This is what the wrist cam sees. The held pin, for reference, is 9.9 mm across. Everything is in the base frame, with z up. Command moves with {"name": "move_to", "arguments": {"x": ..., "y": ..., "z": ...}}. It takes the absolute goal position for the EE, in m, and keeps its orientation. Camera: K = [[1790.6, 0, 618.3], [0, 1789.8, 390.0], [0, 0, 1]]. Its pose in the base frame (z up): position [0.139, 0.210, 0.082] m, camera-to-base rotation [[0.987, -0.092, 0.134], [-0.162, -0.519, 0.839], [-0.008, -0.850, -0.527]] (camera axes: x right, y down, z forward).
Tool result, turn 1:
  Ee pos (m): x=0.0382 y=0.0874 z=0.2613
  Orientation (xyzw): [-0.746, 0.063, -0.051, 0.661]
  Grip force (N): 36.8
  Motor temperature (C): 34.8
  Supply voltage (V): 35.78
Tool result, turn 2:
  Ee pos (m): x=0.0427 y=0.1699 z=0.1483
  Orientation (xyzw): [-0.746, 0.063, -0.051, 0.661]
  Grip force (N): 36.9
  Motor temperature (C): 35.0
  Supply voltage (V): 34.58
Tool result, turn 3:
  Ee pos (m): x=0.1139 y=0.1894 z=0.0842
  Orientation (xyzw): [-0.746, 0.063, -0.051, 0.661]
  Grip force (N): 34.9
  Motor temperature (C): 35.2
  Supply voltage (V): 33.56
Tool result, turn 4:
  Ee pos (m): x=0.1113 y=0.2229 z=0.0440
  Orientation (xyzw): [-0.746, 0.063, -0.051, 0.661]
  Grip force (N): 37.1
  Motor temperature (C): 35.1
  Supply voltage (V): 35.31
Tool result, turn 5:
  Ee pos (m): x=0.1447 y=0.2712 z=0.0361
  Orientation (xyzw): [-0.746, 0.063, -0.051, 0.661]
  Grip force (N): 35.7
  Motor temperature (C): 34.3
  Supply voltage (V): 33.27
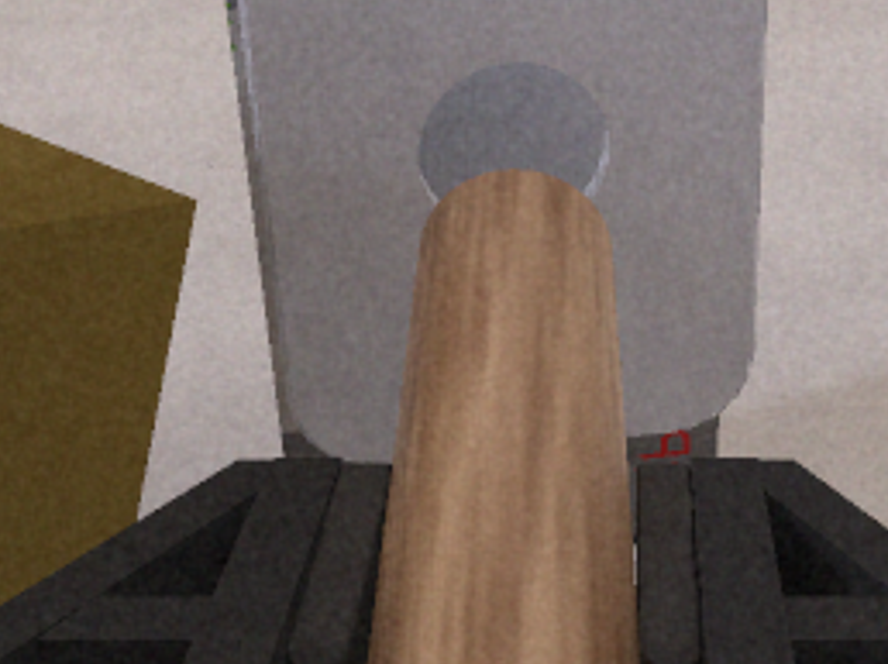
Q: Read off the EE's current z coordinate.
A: 0.0361
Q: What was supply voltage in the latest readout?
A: 33.27 V
